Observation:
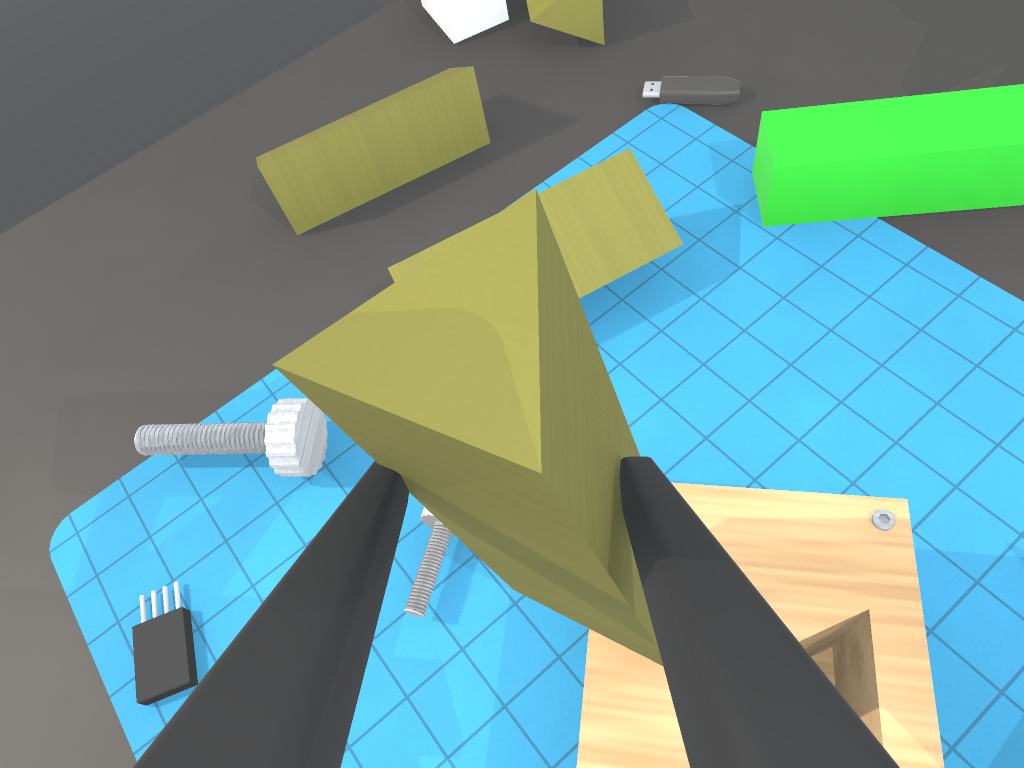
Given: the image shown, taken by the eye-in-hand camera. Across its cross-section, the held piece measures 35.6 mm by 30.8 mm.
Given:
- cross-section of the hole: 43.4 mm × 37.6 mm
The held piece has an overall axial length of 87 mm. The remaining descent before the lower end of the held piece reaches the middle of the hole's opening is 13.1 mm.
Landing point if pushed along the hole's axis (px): (614, 598)
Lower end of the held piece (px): (611, 580)
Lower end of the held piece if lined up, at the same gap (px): (824, 706)
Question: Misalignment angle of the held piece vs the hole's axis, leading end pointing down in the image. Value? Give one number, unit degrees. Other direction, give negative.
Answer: 0.8
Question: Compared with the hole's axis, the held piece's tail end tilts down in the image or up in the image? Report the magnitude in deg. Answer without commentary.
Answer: Up, 0.8 degrees
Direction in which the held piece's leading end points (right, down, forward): [0.31, 0.51, 0.80]
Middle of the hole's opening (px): (810, 716)
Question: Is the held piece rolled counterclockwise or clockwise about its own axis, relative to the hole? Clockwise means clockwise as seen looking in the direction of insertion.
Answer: Counterclockwise
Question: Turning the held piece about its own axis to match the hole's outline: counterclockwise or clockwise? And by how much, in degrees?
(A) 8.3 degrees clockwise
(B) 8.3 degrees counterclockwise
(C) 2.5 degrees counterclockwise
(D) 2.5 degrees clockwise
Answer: A
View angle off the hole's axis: 13.6 degrees
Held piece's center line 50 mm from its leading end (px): (542, 477)
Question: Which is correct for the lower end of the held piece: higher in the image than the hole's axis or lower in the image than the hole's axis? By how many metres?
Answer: Higher, 0.024 m
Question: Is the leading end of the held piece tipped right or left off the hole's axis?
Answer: Right
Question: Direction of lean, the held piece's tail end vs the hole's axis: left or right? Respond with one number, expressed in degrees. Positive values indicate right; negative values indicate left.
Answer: -9.3
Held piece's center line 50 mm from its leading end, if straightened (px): (598, 476)
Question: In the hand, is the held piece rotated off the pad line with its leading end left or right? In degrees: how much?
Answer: Right, 18.1 degrees
